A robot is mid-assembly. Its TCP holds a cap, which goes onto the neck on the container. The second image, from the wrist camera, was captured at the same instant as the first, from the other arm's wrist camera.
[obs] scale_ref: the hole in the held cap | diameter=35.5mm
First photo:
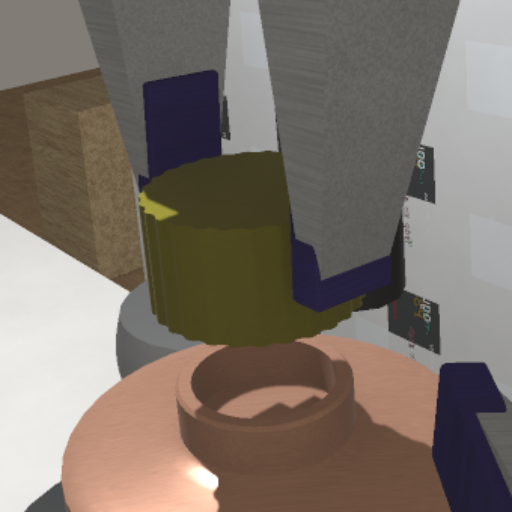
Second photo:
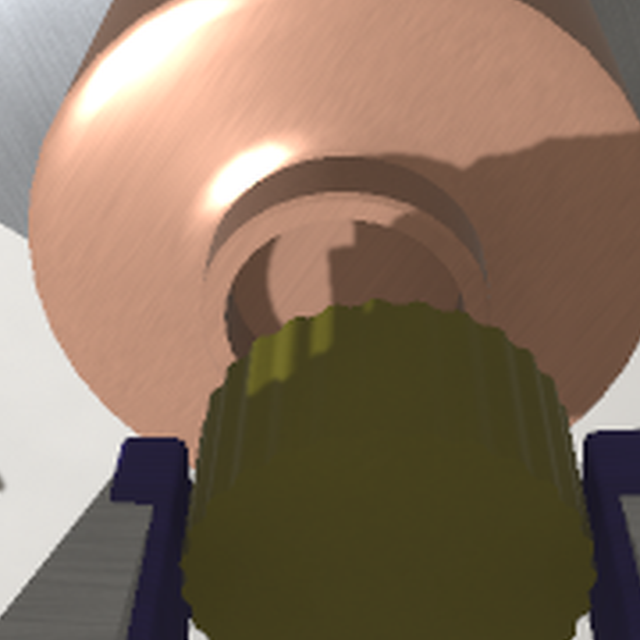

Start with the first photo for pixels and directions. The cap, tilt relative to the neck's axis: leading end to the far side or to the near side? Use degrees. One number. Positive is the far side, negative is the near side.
0
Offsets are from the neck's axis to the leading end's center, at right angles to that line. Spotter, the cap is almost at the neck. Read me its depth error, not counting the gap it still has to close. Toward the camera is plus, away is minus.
+5 mm
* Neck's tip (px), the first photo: (263, 375)
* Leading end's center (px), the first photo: (257, 292)
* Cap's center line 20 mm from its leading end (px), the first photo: (248, 189)
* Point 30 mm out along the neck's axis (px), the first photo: (250, 232)
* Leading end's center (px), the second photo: (385, 452)
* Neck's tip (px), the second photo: (344, 323)
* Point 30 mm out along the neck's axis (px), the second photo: (340, 492)
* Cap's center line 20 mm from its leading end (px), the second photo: (388, 585)
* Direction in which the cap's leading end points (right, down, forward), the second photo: [-0.04, -0.40, 0.92]
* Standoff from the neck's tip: 20 mm
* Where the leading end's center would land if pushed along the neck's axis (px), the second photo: (383, 343)
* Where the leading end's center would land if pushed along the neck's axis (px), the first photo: (266, 390)
